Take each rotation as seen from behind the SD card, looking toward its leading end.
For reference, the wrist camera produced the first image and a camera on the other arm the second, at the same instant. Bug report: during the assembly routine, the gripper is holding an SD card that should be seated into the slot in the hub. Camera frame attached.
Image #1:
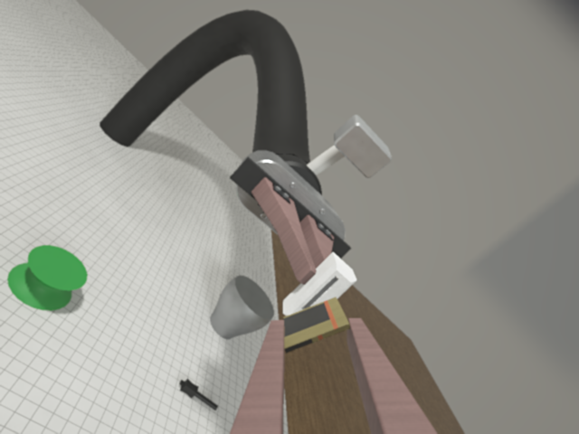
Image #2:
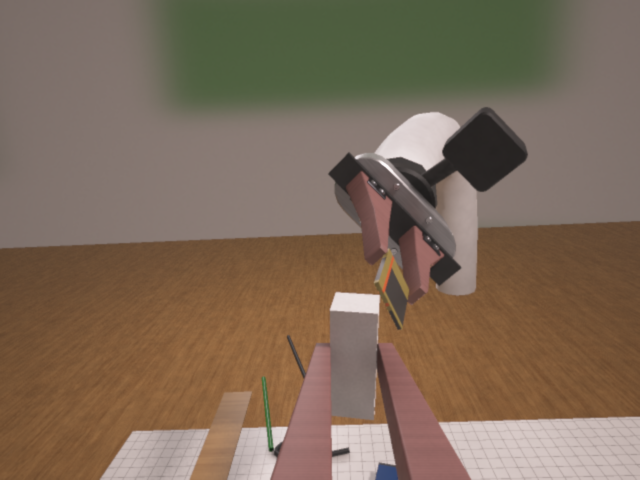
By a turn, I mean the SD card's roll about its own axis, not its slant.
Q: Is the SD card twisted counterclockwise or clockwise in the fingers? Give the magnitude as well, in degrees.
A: counterclockwise, 20 deg
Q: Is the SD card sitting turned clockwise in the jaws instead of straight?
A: no
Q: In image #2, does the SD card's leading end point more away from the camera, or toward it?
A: toward
